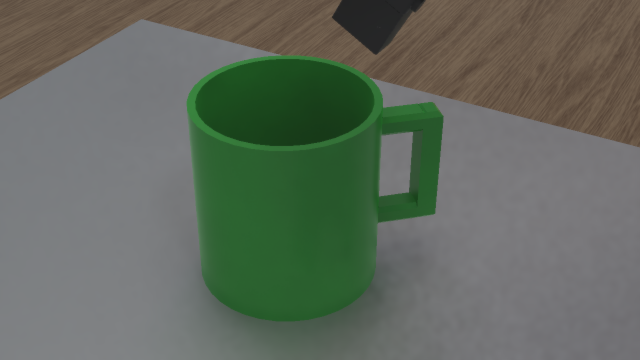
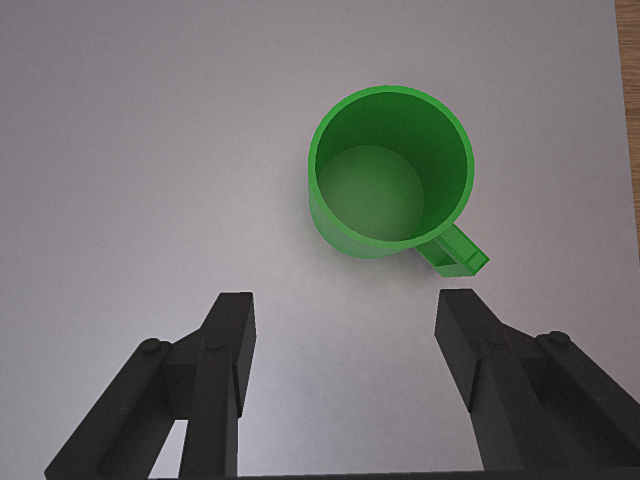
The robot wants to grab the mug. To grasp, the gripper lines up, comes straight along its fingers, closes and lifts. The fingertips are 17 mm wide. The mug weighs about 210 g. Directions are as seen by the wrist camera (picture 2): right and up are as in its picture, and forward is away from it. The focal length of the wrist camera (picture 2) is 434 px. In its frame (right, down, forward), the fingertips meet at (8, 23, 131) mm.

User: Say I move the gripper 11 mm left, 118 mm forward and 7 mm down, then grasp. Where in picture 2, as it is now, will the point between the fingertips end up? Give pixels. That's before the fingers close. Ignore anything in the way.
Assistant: (313, 291)

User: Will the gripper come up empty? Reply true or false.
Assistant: true

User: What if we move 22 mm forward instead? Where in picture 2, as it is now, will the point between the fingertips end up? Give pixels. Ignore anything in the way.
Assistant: (342, 304)

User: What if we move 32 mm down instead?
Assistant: (346, 419)

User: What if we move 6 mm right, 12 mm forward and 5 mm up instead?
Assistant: (361, 292)
